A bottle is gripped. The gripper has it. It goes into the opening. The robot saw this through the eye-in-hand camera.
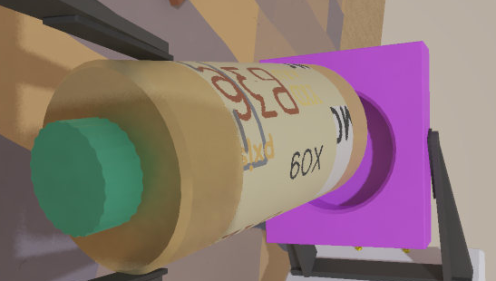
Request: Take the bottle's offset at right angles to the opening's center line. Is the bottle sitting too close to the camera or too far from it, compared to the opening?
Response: Too far

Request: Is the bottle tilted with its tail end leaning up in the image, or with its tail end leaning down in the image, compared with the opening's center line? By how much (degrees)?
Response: 7° down

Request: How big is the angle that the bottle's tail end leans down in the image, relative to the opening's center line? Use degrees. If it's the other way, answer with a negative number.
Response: 7

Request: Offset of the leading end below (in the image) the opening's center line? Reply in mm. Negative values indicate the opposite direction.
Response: -10

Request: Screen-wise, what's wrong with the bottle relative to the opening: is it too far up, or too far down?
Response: It's too far up on the screen.

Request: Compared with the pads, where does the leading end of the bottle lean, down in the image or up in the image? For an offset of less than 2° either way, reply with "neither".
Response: up

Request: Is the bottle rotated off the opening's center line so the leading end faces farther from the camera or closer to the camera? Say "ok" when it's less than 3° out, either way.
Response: closer
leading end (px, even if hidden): [308, 130]
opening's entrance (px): [331, 151]
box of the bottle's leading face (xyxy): [257, 68, 364, 190]
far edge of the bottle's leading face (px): [257, 129]
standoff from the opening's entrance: 33 mm
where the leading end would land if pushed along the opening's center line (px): [329, 132]
